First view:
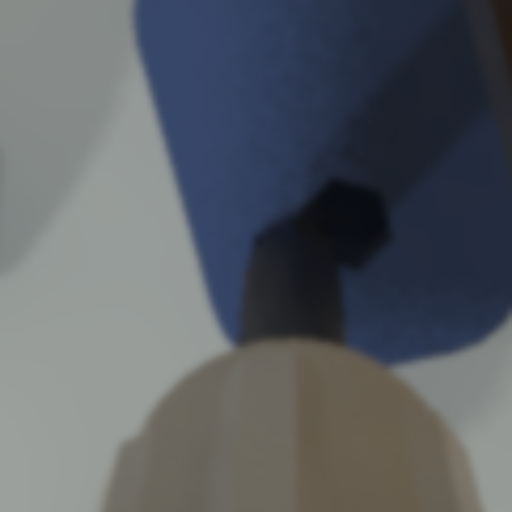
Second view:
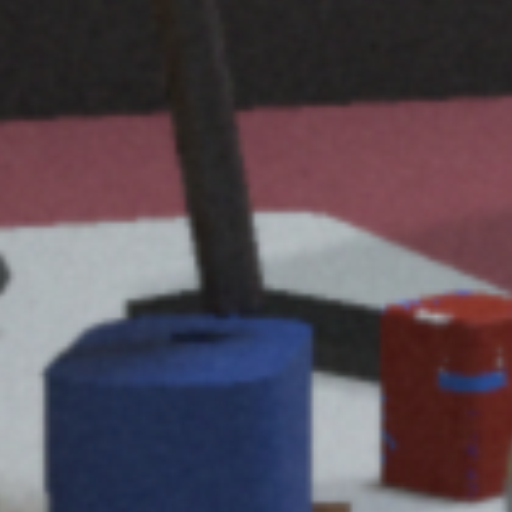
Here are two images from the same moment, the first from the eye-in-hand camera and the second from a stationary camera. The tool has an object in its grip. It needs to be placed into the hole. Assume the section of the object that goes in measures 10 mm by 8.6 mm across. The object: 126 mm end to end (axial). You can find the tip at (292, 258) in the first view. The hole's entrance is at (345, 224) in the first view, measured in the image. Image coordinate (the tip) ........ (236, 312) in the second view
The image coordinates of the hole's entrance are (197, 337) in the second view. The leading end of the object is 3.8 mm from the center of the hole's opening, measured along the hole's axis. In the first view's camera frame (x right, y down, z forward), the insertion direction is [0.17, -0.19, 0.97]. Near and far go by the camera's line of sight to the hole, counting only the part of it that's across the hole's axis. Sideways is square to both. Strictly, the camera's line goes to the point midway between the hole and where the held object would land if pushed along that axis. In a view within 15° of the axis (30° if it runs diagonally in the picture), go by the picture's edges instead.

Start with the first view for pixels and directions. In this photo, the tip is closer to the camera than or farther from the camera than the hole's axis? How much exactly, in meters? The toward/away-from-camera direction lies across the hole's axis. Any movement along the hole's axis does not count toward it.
farther, 0.0050 m
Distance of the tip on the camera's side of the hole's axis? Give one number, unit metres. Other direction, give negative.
-0.0050
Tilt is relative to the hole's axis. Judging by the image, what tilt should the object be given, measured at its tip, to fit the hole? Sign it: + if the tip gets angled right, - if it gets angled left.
6.6°
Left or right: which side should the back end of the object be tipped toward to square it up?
Left
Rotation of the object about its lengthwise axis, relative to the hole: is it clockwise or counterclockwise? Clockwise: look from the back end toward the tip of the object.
clockwise
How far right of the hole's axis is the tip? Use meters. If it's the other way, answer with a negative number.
-0.0034
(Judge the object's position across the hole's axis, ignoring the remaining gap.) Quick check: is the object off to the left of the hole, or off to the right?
It's off to the left.
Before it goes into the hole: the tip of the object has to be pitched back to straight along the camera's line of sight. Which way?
Toward the lens
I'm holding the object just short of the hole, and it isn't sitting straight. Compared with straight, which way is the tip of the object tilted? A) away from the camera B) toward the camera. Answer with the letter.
A
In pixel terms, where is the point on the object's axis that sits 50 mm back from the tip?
(291, 403)
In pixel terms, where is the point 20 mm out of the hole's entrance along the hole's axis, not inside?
(320, 276)
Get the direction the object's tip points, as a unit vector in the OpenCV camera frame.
[0.02, -0.15, 0.99]
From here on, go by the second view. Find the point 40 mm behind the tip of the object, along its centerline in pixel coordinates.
(194, 64)
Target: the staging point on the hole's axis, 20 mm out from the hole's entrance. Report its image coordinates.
(195, 212)
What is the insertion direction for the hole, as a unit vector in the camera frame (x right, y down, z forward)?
[-0.02, 0.99, 0.15]
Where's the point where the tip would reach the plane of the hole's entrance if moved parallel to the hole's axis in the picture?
(236, 335)
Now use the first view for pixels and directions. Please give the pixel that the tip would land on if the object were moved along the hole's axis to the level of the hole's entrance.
(297, 249)
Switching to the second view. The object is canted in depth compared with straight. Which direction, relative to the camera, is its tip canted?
Toward the camera
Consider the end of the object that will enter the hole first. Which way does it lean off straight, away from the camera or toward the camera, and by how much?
Toward the camera, 1.7°
